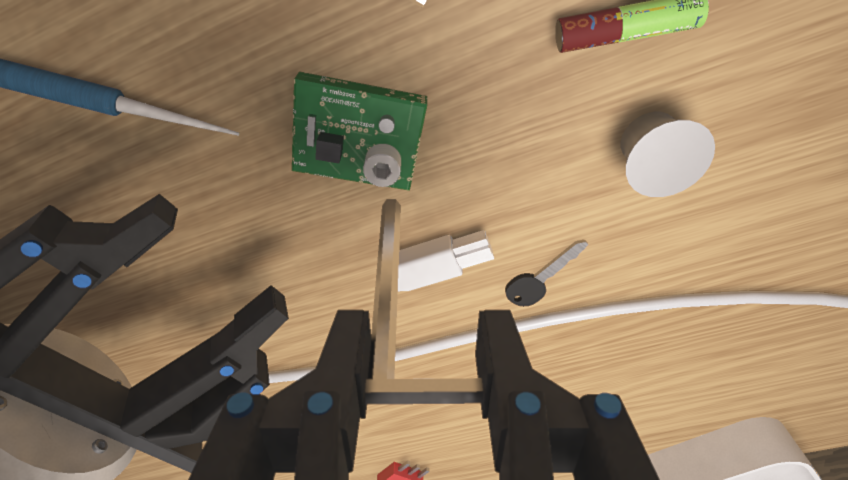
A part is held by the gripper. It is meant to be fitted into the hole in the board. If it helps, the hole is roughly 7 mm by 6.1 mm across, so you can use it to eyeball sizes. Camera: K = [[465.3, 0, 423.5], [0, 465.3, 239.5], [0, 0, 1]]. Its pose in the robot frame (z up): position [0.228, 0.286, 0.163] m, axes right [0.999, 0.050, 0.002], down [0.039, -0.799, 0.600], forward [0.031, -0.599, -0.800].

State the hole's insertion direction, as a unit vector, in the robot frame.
[0.00, 0.00, -1.00]
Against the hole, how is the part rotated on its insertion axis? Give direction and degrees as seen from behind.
Anticlockwise 11.0°
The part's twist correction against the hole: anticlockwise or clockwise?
The twist correction is clockwise.
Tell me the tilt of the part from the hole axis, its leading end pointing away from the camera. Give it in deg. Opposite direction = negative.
-7.4
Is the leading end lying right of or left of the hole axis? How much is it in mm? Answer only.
Right, 5 mm
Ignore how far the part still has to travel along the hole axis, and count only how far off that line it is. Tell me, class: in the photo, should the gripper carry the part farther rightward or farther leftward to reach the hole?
It should carry it farther leftward.
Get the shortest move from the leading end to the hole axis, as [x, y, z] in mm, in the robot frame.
[-4.4, 3.4, 0.0]
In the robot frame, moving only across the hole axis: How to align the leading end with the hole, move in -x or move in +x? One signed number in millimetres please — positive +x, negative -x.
-4
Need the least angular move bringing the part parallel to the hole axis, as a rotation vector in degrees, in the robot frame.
[-7, -1, 0]
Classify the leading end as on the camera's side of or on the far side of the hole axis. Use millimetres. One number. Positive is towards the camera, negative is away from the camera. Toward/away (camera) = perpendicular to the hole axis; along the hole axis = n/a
-3
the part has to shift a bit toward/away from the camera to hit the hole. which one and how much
toward, 3 mm
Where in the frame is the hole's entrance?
x=381, y=171
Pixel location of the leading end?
x=391, y=204
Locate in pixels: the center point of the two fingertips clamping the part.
x=424, y=332
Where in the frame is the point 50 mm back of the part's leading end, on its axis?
x=383, y=331
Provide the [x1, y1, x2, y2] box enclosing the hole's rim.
[372, 163, 391, 179]
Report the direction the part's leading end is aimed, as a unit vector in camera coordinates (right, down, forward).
[-0.01, -0.70, 0.71]
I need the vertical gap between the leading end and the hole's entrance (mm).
16 mm
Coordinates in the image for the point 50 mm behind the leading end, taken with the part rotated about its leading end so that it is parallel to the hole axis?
x=380, y=314
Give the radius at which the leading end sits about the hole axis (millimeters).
6 mm
